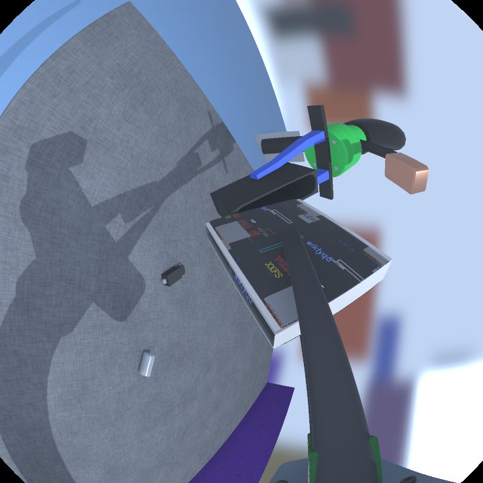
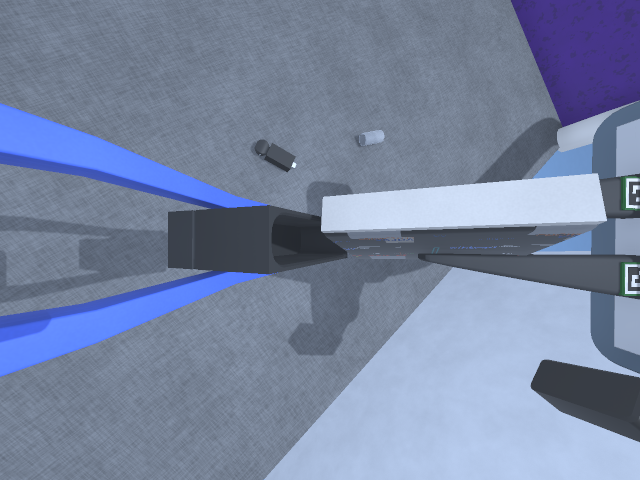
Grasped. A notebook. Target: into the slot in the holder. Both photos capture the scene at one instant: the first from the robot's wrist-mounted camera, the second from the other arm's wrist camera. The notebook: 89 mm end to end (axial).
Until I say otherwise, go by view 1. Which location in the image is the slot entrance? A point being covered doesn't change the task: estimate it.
(281,199)

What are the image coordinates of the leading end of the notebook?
(257,218)

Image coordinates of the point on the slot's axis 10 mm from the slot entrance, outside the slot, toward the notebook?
(289,203)

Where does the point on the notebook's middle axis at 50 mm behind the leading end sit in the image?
(297,254)

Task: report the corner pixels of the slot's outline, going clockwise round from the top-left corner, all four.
(234,211), (314,172), (316,190), (241,231)

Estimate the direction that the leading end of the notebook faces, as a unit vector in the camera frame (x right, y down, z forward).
[-0.41, -0.51, 0.75]

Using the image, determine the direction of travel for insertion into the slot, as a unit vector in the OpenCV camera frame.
[-0.45, -0.47, 0.76]

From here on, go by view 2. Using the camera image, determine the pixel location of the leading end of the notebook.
(345,235)

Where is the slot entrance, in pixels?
(321,240)

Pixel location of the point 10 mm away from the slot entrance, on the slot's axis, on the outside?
(340,240)

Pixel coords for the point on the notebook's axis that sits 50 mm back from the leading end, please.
(442,232)

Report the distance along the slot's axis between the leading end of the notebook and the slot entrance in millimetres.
3.7 mm

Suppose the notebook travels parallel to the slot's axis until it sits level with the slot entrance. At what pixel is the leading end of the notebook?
(339,235)

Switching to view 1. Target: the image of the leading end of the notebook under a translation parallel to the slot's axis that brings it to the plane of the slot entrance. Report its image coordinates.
(254,216)

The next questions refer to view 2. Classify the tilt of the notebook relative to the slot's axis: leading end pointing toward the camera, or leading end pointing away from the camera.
toward

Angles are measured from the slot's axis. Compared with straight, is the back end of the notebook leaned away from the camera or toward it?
Away from the camera

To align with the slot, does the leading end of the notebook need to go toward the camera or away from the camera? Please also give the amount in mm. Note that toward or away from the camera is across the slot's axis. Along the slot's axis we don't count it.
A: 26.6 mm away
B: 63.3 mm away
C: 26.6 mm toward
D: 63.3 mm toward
C

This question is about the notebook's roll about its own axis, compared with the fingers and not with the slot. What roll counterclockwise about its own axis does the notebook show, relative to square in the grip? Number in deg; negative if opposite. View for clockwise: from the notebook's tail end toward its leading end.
-12

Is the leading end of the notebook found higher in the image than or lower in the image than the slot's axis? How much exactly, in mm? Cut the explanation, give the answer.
higher, 2.3 mm

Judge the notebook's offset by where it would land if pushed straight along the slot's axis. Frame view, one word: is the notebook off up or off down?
up

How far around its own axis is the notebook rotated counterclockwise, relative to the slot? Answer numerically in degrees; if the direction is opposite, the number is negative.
-12

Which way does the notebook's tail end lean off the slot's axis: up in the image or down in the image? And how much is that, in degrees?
up, 1 deg
